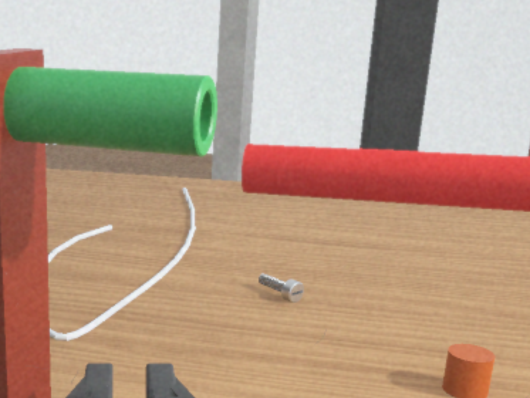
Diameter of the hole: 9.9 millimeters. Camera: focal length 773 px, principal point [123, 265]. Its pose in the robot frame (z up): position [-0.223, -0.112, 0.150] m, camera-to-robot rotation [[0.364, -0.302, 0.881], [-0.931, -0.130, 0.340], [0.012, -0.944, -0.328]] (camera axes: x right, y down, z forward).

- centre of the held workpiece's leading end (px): [246, 168]
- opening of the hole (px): [207, 116]
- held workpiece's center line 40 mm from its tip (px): [488, 181]
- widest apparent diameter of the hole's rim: 51 px
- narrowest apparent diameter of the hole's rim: 13 px
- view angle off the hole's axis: 75°
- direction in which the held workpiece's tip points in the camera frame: [-0.94, -0.10, 0.33]
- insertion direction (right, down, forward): [-0.93, -0.13, 0.34]
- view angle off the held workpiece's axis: 79°
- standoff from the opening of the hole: 11.5 mm
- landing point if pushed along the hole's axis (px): [185, 163]
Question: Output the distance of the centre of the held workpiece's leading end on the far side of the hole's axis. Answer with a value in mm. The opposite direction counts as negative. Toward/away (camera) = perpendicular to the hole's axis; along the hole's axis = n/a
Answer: -12.3
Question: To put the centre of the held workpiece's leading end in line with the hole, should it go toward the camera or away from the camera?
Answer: away
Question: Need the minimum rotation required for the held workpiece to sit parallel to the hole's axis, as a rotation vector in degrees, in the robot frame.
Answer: [2, 0, -1]
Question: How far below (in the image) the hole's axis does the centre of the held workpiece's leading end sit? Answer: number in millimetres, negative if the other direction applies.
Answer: 9.1
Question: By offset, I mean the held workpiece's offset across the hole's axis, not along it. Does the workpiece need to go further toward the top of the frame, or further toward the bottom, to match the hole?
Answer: Further toward the top
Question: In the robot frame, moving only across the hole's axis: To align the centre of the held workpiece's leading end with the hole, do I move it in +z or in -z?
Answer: +z
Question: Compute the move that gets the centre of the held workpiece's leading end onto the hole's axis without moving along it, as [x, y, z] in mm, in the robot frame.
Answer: [13.7, 0.0, 6.8]
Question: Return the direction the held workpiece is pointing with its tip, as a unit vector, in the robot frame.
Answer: [-0.02, 1.00, -0.03]
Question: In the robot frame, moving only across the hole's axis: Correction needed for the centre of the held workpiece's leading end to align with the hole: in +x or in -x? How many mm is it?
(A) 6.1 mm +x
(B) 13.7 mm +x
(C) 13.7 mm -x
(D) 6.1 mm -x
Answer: B
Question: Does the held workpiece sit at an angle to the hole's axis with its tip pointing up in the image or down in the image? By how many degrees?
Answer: down, 2°
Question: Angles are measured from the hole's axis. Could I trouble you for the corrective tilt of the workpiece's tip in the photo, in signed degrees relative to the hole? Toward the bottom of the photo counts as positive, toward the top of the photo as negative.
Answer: -2°
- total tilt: 2°
